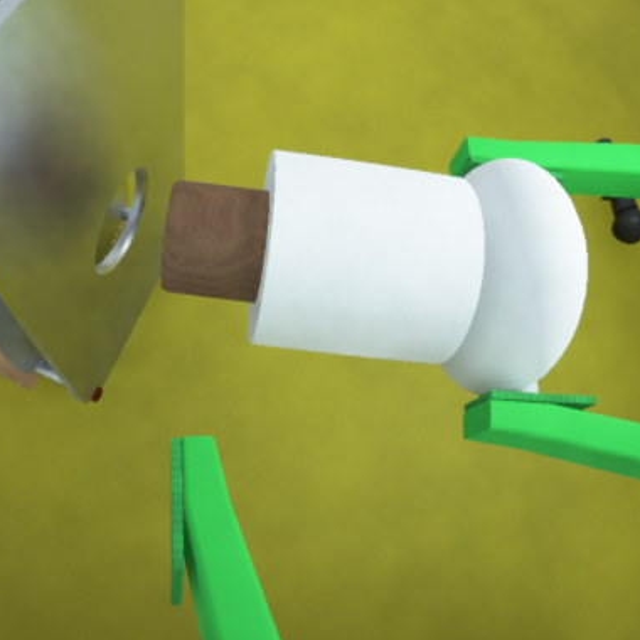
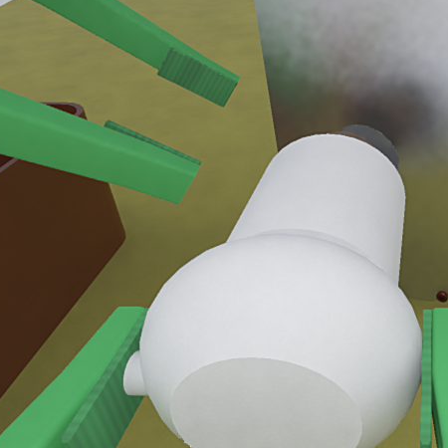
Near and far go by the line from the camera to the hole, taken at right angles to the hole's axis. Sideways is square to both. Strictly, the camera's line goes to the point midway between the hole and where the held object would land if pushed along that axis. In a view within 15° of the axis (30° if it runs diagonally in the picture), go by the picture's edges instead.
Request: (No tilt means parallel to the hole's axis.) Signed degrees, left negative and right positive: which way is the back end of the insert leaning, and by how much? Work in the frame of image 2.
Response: +13°
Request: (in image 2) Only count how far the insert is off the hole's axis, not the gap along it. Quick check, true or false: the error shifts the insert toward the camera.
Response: True
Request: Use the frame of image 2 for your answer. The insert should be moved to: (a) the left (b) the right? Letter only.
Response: b
